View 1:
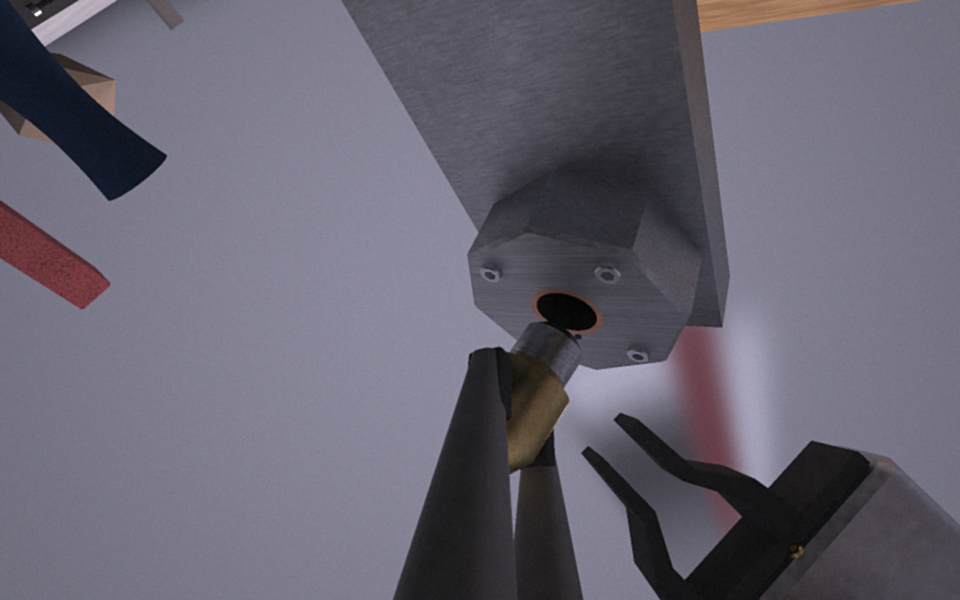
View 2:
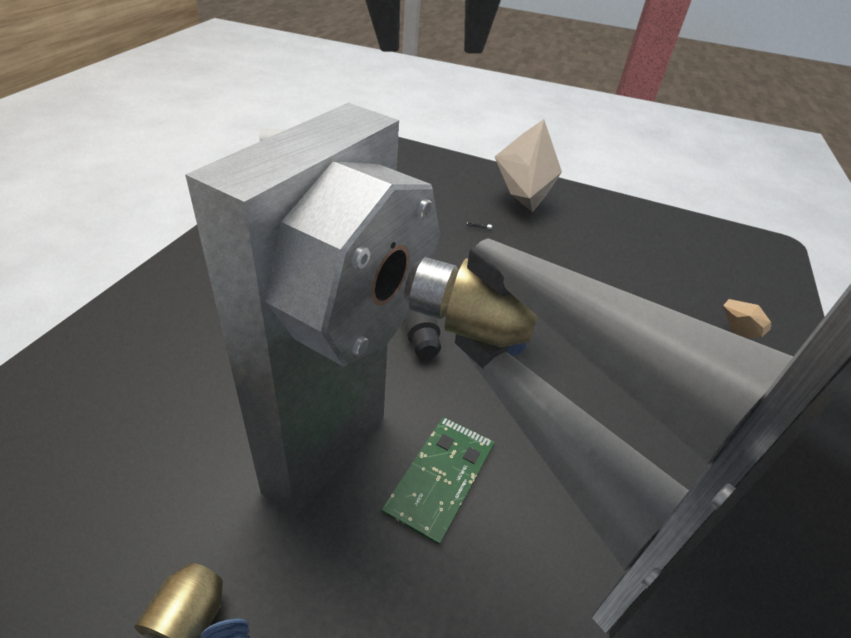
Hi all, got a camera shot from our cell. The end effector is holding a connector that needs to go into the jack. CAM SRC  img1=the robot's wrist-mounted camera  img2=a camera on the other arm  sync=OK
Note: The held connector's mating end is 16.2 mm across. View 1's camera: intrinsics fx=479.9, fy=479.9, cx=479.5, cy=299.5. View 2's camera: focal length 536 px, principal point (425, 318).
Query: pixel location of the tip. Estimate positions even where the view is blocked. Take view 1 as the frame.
(559, 335)
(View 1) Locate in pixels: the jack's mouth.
(566, 312)
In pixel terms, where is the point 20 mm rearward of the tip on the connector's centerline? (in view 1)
(517, 398)
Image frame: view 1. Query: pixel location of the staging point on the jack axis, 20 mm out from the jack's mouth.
(543, 377)
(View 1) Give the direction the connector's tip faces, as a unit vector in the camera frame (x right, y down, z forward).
[0.57, -0.74, 0.36]
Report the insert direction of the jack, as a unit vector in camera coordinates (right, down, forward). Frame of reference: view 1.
[0.37, -0.78, 0.50]
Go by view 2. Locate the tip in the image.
(410, 281)
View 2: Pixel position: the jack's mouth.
(391, 275)
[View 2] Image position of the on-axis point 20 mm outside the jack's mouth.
(448, 302)
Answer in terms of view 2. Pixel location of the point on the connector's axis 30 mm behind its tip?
(509, 310)
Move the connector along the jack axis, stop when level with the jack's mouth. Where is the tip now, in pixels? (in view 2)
(391, 272)
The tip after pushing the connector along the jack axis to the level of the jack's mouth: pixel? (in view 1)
(566, 314)
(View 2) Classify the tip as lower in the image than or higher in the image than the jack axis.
Higher
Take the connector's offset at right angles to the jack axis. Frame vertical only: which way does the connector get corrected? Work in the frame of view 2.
Toward the bottom
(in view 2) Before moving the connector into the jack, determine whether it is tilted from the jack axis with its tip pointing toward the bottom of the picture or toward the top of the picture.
Down
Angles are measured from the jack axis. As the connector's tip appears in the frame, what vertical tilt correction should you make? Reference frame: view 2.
Tip tilted up
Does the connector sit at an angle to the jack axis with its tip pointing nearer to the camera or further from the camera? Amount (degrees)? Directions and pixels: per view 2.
Nearer, 11 deg
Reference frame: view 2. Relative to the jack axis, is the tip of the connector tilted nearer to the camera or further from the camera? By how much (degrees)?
Nearer, 11 deg
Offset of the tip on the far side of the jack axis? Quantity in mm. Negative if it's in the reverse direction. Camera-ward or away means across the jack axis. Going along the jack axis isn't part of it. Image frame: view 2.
-0.5
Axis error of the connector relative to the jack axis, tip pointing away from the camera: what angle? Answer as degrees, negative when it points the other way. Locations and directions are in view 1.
-6
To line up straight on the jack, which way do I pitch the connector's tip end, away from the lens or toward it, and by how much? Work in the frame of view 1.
Away from the lens, 6°
